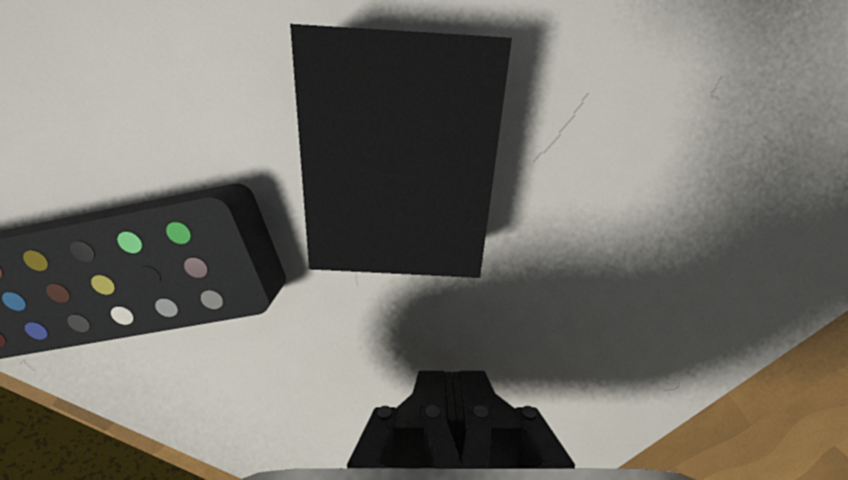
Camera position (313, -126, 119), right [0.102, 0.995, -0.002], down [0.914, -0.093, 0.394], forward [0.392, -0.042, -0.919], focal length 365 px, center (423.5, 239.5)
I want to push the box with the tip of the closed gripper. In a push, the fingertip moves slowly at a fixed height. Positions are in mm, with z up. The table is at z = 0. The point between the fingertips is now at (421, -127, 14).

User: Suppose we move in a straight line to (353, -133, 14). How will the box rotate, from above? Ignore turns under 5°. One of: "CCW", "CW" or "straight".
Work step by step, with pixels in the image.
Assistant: The push goes from (451, 391) to (416, 226).
In the image, it goes mostly up.
The center of mass is at (400, 158).
The push's line passes through the center of mass.
Pushing up, through the center of mass, slides it with almost no turn.
Answer: straight
